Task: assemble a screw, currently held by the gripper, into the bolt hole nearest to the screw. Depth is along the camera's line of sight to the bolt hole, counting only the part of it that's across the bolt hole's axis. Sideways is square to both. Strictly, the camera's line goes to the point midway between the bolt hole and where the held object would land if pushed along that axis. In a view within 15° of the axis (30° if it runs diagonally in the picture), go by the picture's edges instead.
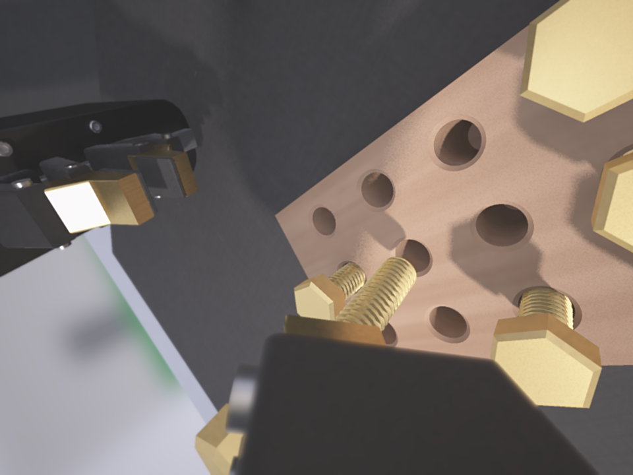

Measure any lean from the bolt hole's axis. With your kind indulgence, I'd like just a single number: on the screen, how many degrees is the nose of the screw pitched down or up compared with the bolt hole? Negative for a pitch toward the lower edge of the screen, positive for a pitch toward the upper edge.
+5°
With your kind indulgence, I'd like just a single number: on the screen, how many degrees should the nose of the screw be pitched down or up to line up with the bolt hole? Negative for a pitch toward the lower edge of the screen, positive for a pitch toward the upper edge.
-5°
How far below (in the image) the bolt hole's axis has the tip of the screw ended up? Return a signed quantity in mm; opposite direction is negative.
0.7
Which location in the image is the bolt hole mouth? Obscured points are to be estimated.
[410, 257]
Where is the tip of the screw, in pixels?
[399, 271]
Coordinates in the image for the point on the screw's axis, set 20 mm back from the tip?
[365, 315]
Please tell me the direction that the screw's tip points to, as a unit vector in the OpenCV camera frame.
[0.59, -0.43, 0.68]
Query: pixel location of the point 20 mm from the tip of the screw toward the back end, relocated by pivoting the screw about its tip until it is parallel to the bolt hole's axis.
[363, 307]
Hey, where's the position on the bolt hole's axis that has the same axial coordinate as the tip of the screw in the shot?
[397, 270]
